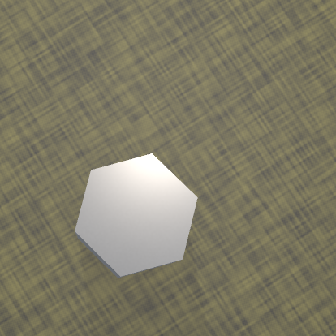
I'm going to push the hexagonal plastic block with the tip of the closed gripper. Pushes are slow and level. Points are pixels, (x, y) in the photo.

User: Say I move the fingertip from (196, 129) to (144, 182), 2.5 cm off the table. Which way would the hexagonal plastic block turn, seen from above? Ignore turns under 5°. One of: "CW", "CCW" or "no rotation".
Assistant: CCW
